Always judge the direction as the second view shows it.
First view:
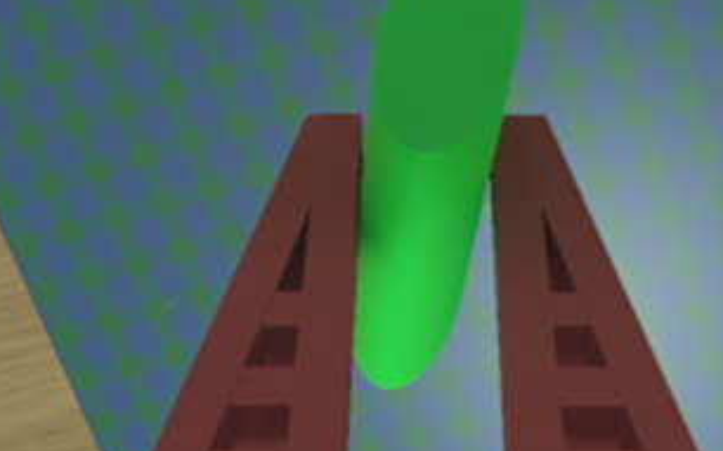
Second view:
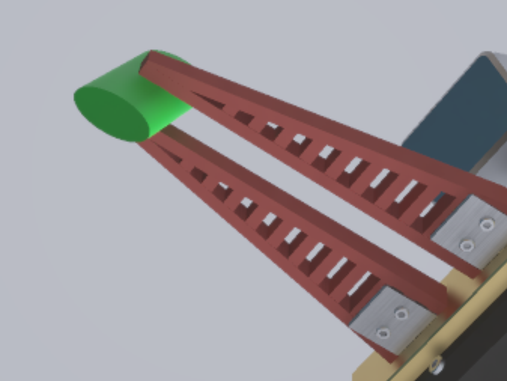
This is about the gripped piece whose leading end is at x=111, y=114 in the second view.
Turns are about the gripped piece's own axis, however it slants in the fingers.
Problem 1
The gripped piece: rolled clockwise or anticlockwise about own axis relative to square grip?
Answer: Anticlockwise
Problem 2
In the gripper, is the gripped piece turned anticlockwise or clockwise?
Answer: Anticlockwise
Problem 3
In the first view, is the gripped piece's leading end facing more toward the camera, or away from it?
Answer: Away
